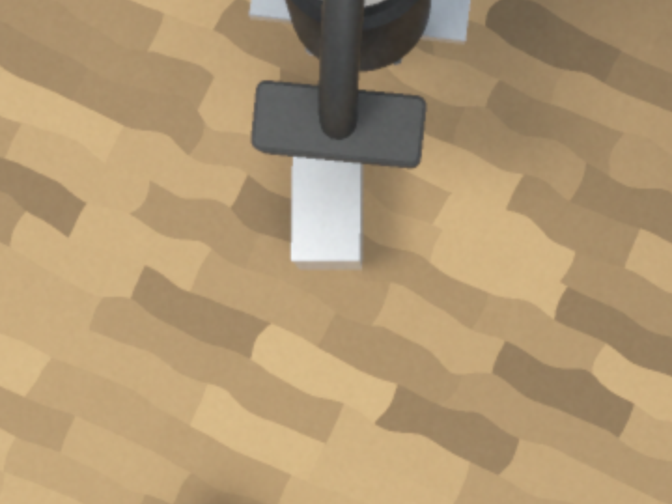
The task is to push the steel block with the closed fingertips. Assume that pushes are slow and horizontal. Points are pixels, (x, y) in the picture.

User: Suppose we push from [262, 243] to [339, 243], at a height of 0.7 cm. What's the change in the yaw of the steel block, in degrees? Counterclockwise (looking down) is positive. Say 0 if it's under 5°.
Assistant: 38
